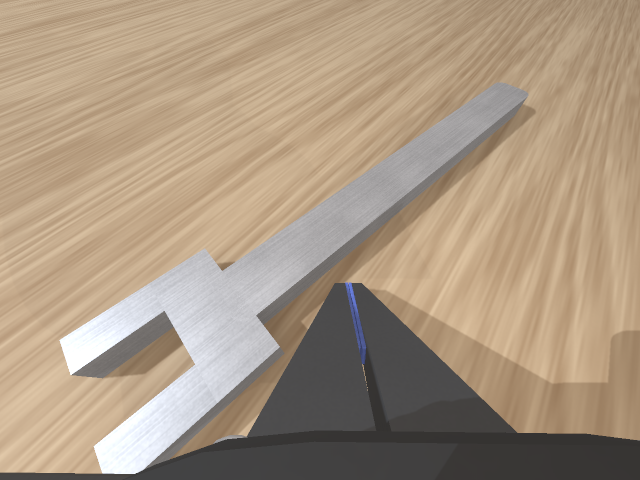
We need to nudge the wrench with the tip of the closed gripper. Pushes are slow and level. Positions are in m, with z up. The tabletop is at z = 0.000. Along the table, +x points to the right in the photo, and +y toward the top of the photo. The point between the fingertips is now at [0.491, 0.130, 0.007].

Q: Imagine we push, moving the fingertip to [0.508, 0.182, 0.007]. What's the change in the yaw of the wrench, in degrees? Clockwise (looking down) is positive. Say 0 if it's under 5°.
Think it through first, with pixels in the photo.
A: The push goes from [347, 288] to [377, 185].
In the photo, it goes mostly up.
The center of mass is at [367, 204].
The push's line passes through the center of mass.
Pushing up, through the center of mass, slides it with almost no turn.
Answer: 0
